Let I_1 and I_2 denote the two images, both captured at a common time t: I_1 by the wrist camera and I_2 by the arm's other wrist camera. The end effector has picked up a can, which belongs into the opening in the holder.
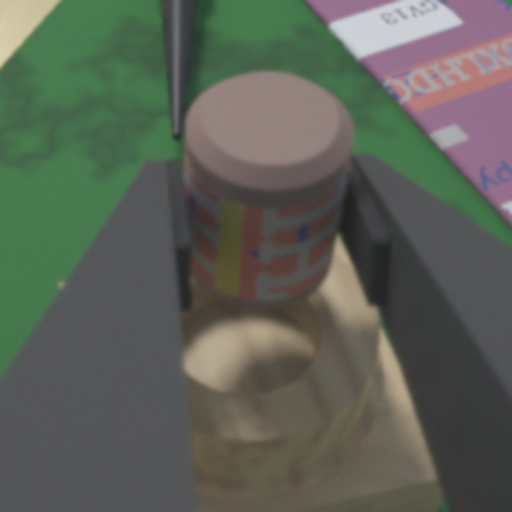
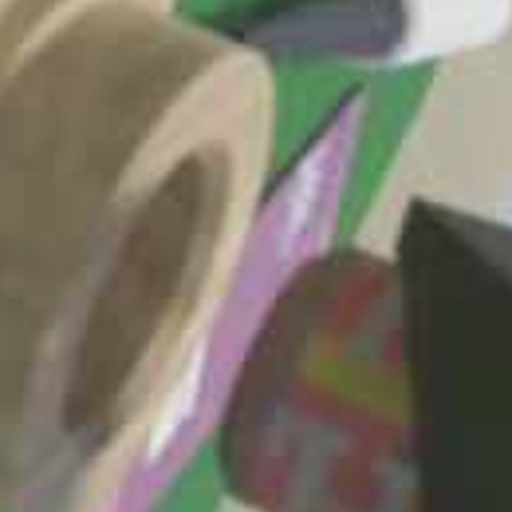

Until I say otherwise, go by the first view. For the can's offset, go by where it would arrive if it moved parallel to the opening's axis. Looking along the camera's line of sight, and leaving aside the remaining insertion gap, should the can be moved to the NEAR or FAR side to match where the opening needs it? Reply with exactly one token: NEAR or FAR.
NEAR
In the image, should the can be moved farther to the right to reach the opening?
No
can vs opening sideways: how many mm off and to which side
1 mm, right
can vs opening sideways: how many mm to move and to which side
1 mm, left
